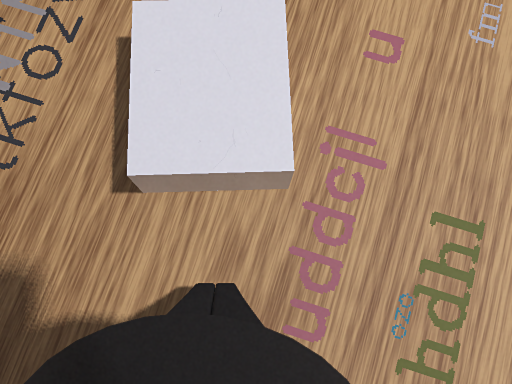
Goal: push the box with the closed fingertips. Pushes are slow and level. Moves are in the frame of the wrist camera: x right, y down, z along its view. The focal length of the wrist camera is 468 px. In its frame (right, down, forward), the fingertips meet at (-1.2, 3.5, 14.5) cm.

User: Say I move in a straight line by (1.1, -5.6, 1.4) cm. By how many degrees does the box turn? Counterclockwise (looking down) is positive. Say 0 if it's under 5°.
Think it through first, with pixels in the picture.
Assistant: The push goes from (216, 305) to (250, 130).
In the picture, it goes mostly up.
The center of mass is at (212, 97).
The push's line passes right of the center of mass.
Pushing up, right of the center of mass, turns it counterclockwise.
Answer: 13
